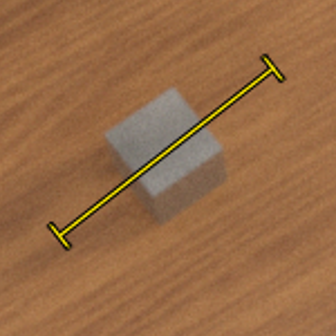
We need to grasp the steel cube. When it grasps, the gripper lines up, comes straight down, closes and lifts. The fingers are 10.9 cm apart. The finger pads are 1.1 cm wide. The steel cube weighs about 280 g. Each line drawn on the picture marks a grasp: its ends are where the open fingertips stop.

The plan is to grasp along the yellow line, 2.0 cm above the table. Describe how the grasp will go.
It's held firmly, and lifts cleanly.
